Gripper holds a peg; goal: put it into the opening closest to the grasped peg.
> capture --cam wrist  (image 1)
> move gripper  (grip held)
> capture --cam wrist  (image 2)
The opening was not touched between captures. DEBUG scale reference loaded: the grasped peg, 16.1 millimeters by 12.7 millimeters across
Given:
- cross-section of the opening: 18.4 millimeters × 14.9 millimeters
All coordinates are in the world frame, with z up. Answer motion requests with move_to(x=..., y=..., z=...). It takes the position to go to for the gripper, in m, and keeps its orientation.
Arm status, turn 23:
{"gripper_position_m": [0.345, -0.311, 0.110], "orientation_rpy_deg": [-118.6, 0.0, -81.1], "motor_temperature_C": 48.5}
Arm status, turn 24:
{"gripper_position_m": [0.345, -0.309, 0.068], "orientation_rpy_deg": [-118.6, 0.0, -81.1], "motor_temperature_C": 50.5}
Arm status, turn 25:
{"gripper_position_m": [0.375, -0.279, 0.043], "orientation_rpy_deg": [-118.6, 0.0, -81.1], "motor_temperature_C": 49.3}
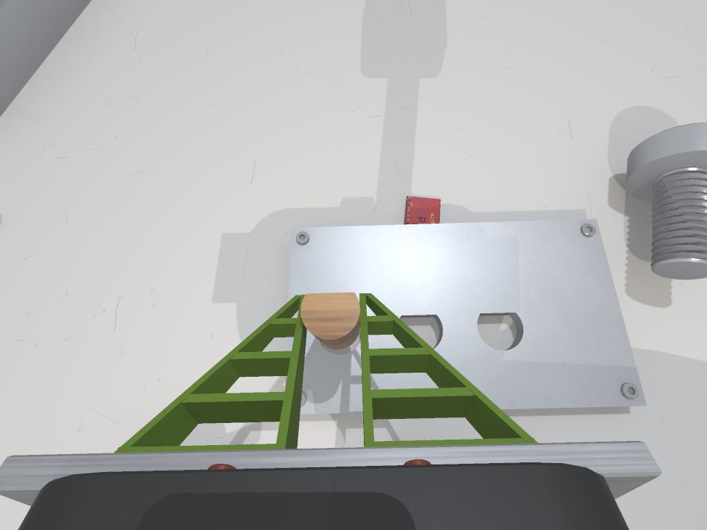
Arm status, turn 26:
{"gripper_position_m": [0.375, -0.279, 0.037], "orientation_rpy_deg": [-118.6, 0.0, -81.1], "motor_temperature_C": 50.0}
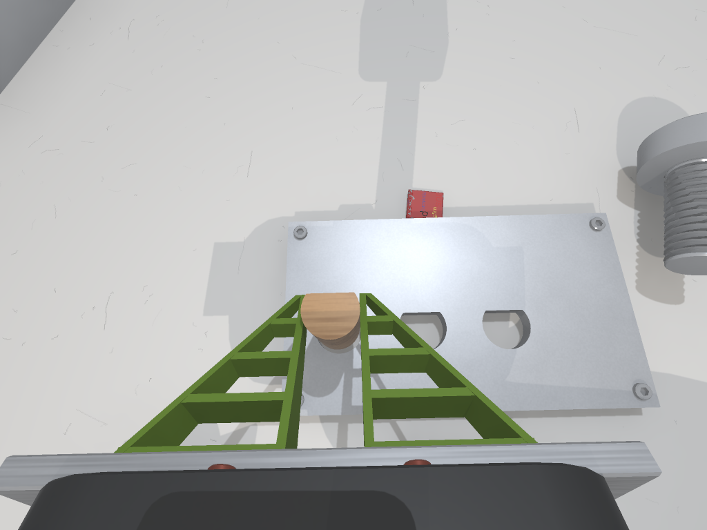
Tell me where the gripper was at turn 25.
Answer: [0.375, -0.279, 0.043]
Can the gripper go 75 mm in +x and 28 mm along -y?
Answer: move_to(x=0.450, y=-0.307, z=0.037)
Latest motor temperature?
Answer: 50.0 C
